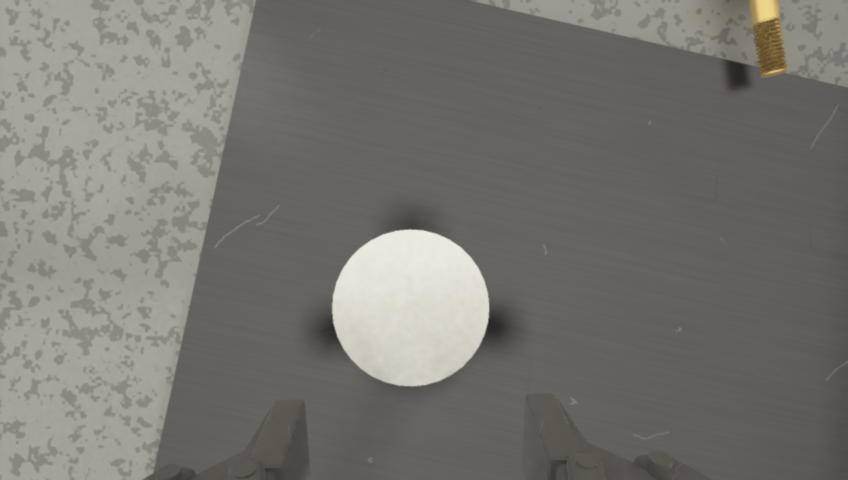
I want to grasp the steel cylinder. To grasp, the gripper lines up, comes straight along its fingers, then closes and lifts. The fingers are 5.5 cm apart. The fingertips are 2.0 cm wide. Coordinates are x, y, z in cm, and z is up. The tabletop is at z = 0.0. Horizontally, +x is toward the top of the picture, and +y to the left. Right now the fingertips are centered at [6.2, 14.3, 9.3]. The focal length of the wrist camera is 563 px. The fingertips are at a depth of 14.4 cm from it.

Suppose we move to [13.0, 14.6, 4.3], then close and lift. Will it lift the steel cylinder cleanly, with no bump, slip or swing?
No.

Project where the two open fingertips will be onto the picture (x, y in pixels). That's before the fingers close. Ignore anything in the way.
[326, 188] and [487, 185]
